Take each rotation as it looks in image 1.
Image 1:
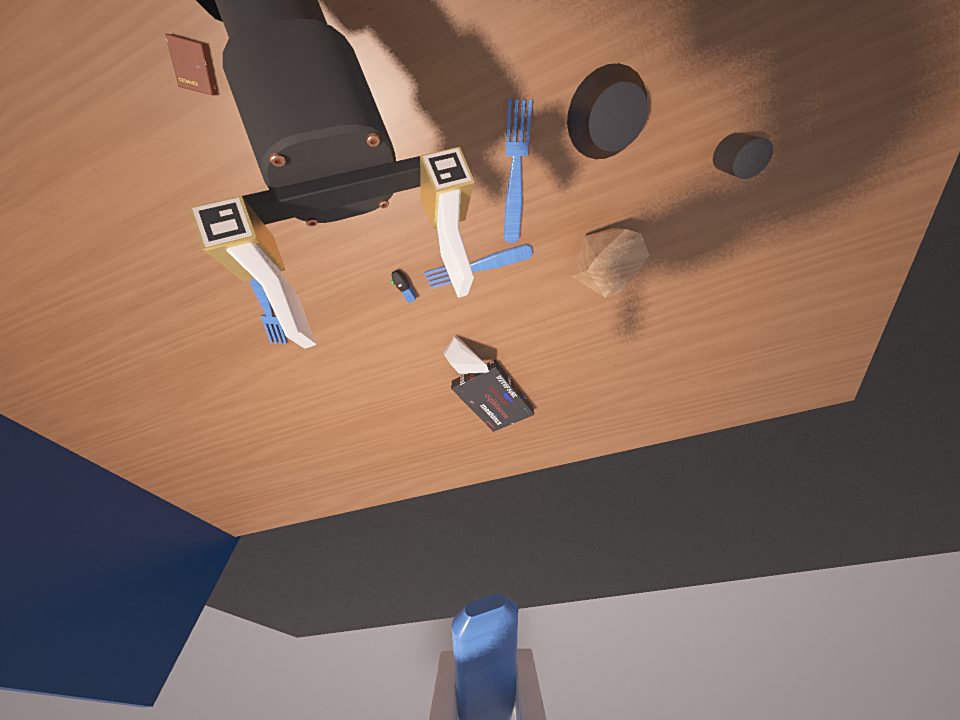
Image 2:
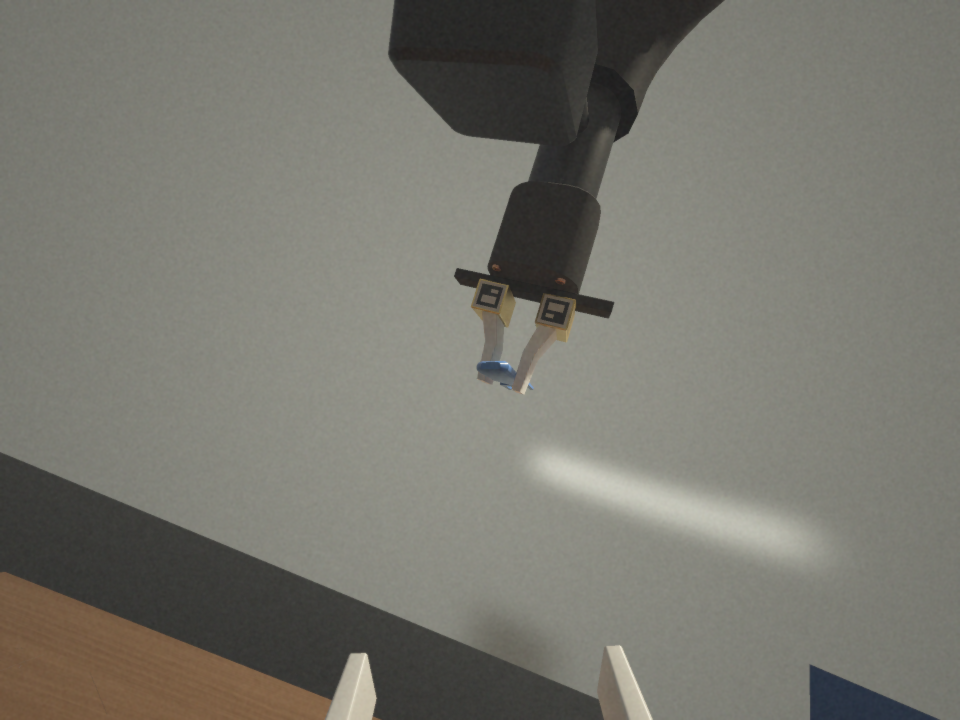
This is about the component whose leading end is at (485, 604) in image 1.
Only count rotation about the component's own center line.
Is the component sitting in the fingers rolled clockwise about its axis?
No
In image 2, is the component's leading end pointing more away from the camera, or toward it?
Toward
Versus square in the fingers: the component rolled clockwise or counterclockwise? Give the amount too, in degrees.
Counterclockwise, 17 deg
